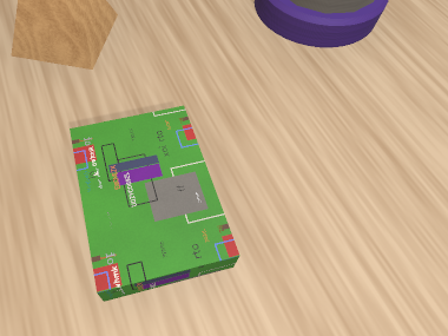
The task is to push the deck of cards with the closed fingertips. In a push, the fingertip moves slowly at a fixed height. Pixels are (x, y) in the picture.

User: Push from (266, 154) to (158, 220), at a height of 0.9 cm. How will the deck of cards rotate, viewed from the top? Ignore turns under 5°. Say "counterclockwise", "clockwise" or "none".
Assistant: clockwise
